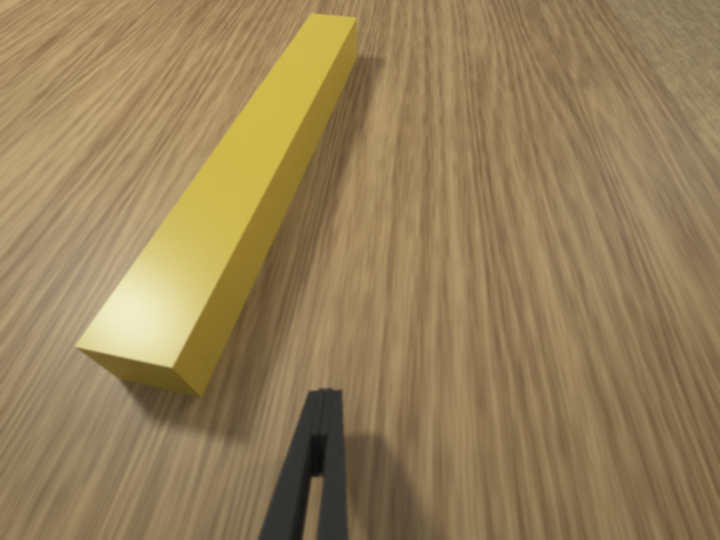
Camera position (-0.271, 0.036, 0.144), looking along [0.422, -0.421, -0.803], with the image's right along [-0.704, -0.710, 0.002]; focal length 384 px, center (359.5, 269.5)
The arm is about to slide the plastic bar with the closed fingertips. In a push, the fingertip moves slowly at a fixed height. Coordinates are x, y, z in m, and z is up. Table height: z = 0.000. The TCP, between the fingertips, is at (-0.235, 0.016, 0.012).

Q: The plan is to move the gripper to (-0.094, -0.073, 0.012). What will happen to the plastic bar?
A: It slides along with almost no turn.

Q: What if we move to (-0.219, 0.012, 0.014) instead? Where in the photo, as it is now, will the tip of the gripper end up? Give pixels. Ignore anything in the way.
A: (304, 366)

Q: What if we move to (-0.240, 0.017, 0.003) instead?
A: (334, 426)
